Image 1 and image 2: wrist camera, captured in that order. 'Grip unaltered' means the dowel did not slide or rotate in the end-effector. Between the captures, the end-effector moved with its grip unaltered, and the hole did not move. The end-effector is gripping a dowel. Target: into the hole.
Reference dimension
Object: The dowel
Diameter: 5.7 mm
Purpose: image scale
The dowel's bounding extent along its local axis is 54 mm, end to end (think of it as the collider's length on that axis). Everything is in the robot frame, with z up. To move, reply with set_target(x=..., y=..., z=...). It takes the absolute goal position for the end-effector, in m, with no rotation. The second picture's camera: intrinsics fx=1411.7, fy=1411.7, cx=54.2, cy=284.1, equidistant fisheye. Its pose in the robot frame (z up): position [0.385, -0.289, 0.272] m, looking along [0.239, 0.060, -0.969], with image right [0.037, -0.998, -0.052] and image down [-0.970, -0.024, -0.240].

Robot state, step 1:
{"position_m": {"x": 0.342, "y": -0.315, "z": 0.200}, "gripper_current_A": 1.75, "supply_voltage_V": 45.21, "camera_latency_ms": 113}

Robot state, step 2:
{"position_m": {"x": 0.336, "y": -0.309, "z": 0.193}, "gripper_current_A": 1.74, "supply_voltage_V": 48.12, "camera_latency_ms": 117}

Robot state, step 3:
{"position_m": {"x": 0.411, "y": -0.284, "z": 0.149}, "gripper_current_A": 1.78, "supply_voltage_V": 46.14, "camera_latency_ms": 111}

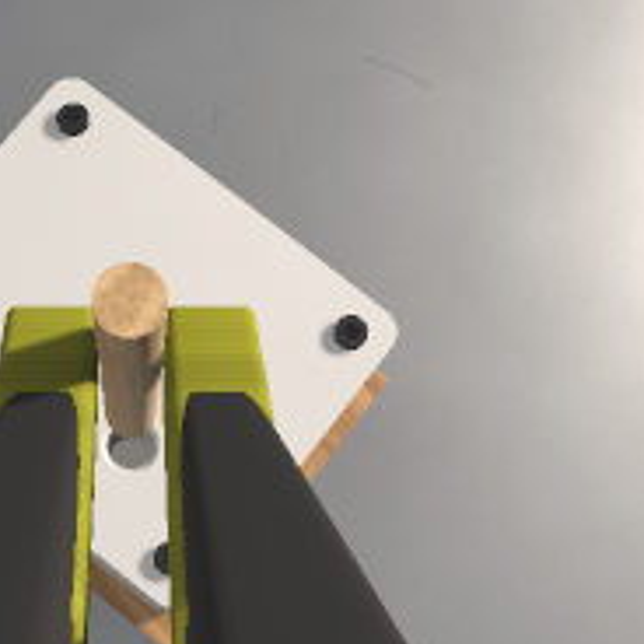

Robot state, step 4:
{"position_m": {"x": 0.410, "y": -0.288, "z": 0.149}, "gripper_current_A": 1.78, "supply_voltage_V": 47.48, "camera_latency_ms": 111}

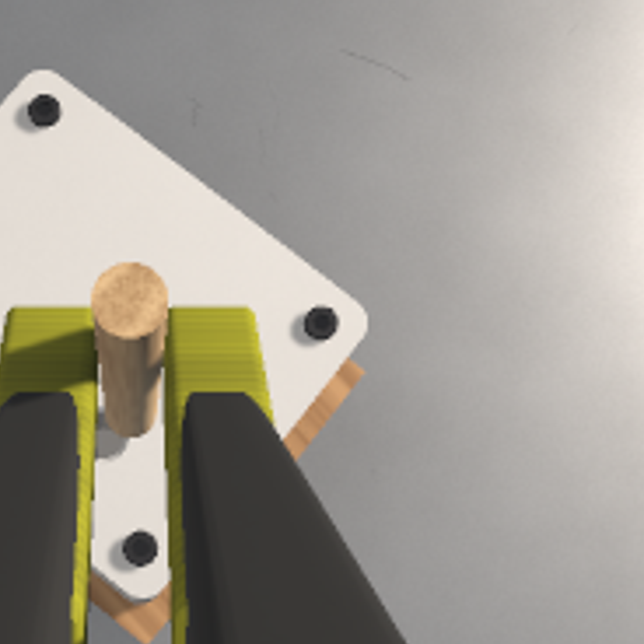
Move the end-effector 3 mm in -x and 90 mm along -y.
set_target(x=0.407, y=-0.378, z=0.149)
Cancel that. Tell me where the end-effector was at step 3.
{"x": 0.411, "y": -0.284, "z": 0.149}
